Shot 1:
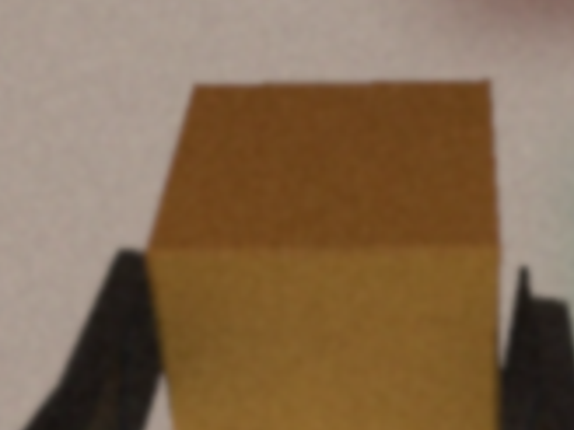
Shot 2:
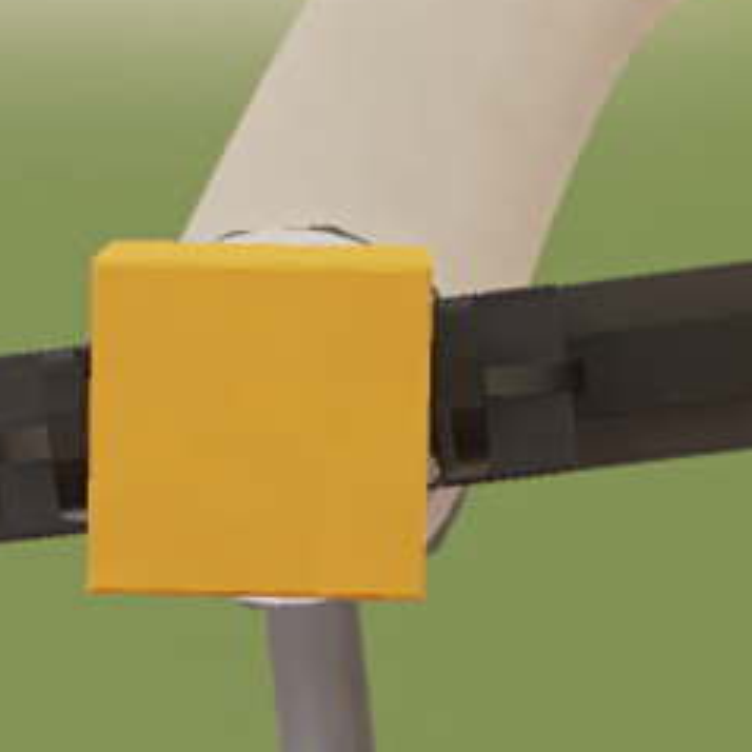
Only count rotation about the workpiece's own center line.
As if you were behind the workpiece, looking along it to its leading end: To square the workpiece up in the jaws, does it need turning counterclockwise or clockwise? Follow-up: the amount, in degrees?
Clockwise, 8°
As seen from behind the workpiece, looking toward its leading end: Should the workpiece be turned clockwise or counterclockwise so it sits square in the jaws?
Clockwise
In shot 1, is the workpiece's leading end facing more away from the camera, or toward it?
Away
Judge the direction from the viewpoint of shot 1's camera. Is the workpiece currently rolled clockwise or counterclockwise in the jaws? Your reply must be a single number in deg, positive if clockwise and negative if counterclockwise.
-8
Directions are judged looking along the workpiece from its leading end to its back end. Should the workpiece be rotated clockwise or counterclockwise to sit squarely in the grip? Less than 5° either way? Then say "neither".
Counterclockwise
